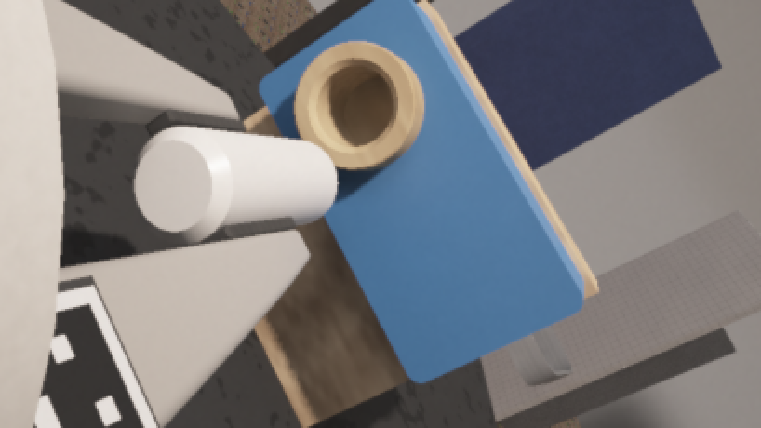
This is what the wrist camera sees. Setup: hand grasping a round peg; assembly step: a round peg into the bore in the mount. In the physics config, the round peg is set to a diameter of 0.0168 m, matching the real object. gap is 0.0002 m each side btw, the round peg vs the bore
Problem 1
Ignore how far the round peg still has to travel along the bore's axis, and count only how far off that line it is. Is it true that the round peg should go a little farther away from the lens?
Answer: No
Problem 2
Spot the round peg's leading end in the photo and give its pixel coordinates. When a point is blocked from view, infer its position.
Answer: [301, 182]
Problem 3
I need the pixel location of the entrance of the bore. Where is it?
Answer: [352, 105]
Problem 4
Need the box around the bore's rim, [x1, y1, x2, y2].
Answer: [314, 64, 391, 146]
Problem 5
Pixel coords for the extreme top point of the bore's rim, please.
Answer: [357, 64]
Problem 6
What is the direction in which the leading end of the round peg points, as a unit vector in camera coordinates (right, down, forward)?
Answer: [0.38, -0.01, 0.93]
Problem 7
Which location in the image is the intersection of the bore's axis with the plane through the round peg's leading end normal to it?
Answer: [336, 101]
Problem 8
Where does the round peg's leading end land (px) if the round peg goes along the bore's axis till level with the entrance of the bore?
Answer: [319, 182]
